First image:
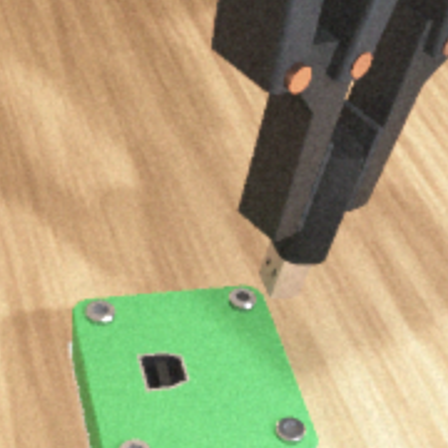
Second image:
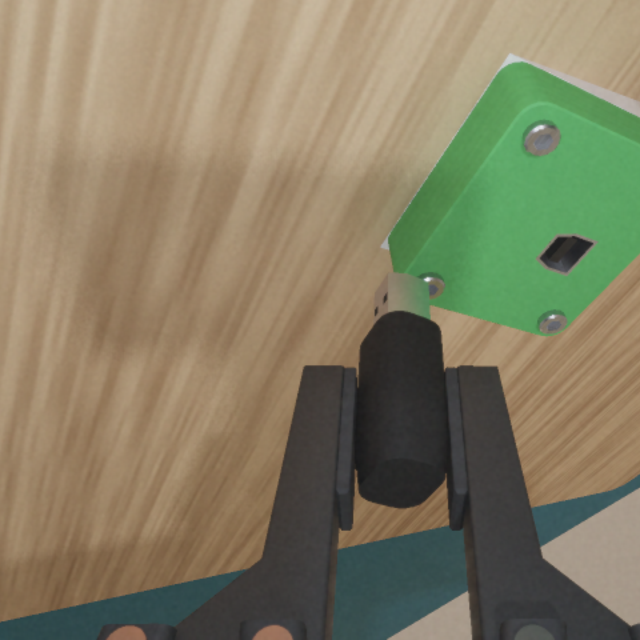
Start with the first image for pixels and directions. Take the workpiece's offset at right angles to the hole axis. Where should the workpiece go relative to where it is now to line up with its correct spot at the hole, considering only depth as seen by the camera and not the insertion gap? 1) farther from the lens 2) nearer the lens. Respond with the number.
2
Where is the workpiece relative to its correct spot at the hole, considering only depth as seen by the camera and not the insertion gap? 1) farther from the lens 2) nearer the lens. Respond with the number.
1
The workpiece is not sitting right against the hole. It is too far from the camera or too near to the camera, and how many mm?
Too far from the camera, by 25 mm.
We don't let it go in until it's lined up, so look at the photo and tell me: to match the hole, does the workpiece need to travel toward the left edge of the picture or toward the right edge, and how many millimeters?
Toward the left edge, 20 mm
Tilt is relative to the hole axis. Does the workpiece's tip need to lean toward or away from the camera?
It needs to lean away from the camera.
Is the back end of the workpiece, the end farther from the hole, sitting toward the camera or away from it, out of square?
Away from it
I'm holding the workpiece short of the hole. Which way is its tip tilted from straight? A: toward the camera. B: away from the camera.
A
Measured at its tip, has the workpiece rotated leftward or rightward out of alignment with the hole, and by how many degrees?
Leftward, 6.7°
